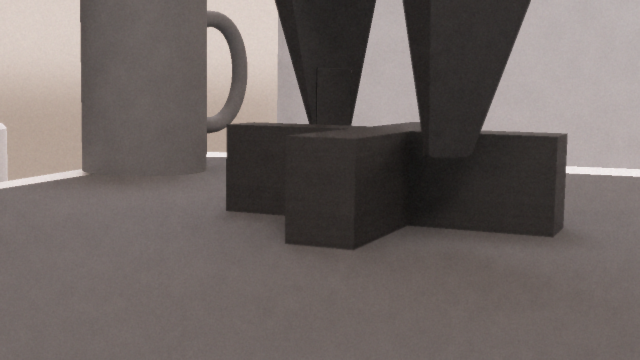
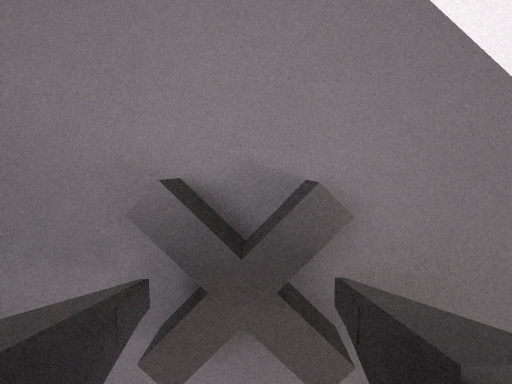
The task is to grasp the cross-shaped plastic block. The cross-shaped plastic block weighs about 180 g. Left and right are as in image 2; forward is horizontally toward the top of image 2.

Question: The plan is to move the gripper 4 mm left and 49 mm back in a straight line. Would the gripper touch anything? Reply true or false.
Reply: true
